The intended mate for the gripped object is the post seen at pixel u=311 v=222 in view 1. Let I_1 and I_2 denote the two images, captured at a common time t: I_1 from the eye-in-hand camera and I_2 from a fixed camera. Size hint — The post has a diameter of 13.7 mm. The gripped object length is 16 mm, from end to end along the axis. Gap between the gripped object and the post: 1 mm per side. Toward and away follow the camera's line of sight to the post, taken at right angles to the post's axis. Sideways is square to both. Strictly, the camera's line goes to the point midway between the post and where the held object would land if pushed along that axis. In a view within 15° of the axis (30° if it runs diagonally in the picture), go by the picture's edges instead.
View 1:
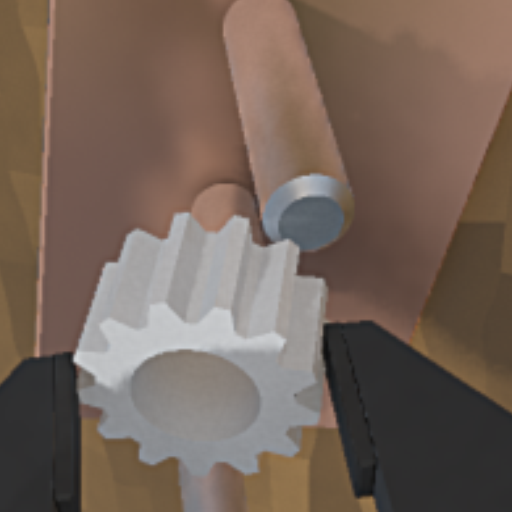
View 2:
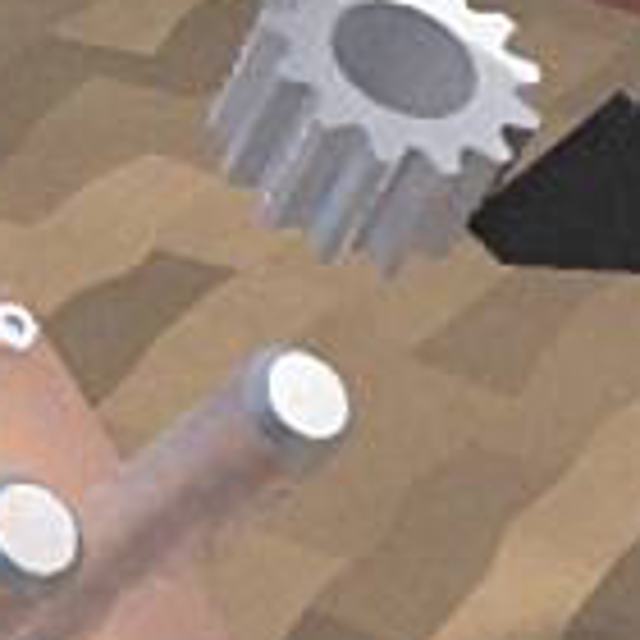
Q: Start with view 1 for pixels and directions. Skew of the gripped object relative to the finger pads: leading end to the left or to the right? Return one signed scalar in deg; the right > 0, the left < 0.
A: 14
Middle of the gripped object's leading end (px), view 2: x=344, y=162
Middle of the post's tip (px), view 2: x=308, y=395
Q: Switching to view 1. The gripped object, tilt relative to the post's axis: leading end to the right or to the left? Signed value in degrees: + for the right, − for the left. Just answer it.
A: 14
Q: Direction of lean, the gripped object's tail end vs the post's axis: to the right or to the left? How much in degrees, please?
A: 14° left
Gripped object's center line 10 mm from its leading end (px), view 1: x=202, y=362
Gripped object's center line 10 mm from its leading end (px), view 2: x=381, y=97
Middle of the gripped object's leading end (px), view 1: x=214, y=307
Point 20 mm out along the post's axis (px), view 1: x=334, y=314
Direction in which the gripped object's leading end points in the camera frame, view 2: [-0.30, 0.60, 0.74]
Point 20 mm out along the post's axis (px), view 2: x=413, y=310
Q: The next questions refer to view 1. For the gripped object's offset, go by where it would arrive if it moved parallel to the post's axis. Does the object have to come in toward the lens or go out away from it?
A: out
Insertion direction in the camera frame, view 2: [-0.47, 0.43, 0.77]
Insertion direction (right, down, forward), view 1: [-0.08, -0.74, 0.67]
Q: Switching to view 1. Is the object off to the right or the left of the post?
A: It's off to the left.
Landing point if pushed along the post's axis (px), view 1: x=199, y=206
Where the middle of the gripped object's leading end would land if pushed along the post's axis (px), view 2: x=234, y=258
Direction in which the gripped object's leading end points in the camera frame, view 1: [0.16, -0.75, 0.65]
